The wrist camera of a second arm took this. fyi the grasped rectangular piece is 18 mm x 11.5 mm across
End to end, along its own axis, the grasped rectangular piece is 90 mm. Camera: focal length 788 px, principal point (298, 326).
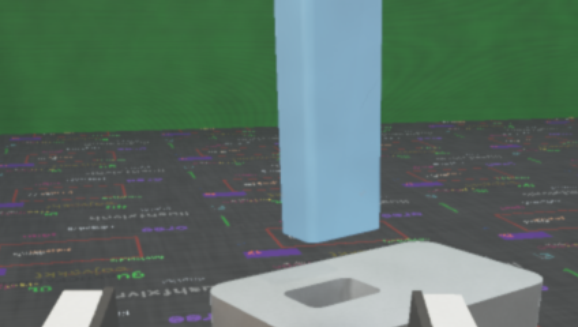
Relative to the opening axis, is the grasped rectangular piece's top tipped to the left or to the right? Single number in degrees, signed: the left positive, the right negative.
2
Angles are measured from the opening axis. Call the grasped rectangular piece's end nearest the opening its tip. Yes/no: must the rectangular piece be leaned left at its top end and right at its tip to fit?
no
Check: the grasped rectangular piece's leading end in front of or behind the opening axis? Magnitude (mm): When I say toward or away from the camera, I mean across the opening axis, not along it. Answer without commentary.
Behind, 0.6 mm
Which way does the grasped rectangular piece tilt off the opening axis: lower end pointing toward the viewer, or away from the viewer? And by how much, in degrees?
Away, 1°
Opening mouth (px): (332, 292)
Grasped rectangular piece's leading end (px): (331, 229)
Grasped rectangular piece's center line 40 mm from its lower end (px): (328, 19)
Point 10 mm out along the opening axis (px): (333, 245)
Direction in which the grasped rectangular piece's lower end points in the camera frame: [0.03, 0.92, 0.39]
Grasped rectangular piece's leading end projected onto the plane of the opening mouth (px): (329, 291)
